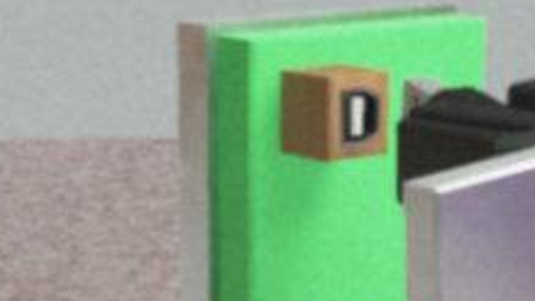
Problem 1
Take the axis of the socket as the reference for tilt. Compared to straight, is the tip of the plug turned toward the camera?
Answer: No

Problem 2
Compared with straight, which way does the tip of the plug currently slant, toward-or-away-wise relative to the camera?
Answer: Away from the camera

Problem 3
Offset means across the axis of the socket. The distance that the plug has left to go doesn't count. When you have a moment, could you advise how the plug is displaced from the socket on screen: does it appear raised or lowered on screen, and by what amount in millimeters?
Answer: Raised, 5 mm

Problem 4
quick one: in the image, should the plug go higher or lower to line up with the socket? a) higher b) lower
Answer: b

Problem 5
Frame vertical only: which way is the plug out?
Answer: Toward the top

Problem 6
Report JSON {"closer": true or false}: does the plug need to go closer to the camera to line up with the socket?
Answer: {"closer": true}

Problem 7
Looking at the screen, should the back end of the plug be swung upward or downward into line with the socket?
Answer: upward

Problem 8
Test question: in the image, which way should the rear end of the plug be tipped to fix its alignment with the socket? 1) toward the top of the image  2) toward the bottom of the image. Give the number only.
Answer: 1
